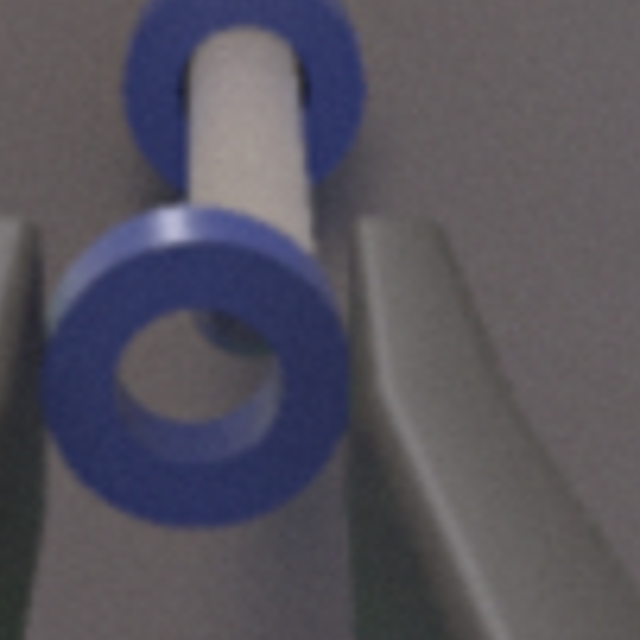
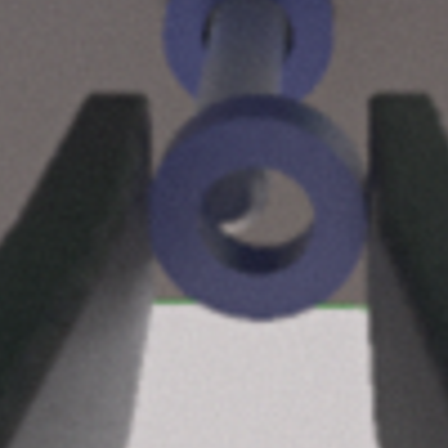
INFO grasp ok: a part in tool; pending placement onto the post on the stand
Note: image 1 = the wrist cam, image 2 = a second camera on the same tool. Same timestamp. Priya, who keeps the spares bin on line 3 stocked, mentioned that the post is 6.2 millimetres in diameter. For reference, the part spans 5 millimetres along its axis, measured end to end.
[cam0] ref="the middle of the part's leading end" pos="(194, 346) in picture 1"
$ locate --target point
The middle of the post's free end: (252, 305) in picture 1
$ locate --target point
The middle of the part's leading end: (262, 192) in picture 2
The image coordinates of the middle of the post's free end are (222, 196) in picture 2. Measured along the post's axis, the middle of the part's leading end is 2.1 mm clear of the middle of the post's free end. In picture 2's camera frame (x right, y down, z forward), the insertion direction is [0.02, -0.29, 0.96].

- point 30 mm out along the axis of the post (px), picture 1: (264, 599)
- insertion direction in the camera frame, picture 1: [-0.02, -0.28, 0.96]
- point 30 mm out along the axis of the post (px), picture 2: (188, 414)
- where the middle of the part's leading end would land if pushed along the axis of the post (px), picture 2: (263, 180)
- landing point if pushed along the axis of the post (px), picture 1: (194, 330)
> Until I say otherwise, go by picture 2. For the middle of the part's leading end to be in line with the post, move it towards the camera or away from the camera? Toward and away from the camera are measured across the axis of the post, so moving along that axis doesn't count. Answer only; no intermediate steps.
away
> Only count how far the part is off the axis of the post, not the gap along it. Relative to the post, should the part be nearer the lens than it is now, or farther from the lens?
Farther
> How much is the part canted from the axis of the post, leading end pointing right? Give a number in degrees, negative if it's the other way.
2.4
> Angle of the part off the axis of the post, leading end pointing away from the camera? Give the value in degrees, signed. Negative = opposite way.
-0.5
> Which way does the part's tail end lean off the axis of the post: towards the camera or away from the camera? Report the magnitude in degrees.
0.5° away
